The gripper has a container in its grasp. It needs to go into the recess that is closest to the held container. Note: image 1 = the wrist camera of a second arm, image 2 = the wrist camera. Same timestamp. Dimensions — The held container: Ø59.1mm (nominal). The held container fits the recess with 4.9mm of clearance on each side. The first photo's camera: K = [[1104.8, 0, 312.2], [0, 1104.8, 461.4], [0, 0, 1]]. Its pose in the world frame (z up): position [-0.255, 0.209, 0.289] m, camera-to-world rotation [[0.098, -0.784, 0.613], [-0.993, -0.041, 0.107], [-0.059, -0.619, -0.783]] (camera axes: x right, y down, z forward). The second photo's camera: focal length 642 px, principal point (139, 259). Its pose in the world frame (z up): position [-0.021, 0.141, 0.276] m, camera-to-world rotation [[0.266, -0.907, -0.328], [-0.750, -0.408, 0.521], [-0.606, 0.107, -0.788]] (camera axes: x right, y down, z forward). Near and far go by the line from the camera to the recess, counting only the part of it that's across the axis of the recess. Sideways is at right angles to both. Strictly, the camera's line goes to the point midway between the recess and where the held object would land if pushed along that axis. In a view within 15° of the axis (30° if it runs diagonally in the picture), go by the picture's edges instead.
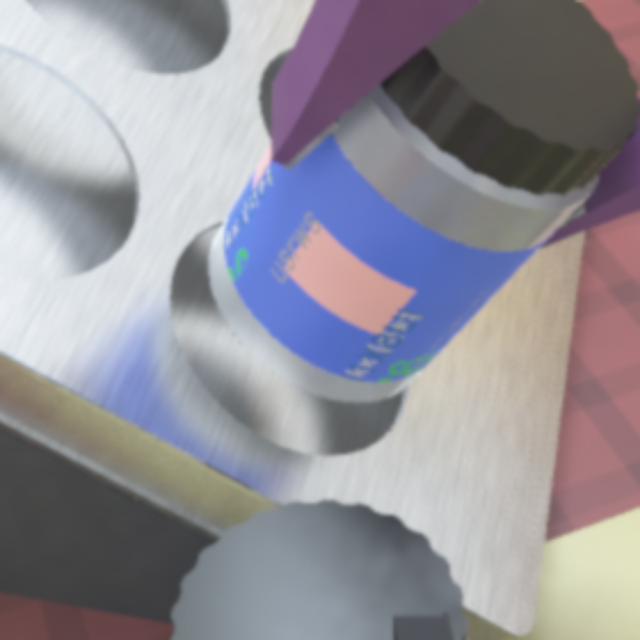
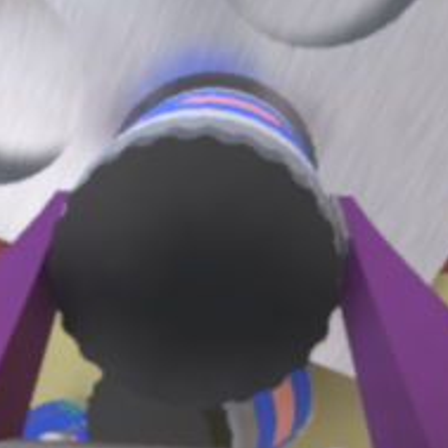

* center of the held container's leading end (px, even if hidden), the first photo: (318, 304)
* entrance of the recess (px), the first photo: (296, 332)
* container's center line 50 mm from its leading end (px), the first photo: (425, 162)
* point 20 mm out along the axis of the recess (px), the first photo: (337, 288)
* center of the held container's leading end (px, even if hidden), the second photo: (211, 184)
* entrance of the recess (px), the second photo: (211, 179)
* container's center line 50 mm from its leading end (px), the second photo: (201, 230)
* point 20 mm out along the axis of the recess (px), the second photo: (211, 197)
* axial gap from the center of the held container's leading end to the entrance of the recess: 11.1 mm
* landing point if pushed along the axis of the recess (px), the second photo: (211, 175)
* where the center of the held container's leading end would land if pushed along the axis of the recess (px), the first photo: (296, 327)

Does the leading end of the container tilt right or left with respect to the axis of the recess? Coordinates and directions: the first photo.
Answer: right

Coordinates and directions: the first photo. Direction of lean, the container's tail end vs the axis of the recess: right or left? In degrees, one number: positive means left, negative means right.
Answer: +4.7

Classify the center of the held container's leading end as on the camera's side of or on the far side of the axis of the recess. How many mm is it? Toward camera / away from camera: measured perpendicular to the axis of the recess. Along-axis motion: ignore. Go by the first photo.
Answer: far side, 1.1 mm

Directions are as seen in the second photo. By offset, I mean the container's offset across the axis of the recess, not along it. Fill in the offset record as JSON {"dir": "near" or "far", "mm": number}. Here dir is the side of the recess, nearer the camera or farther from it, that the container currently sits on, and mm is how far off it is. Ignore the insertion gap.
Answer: {"dir": "near", "mm": 1.3}

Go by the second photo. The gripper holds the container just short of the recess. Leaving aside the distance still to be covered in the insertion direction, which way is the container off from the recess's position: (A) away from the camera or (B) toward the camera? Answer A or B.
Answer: B
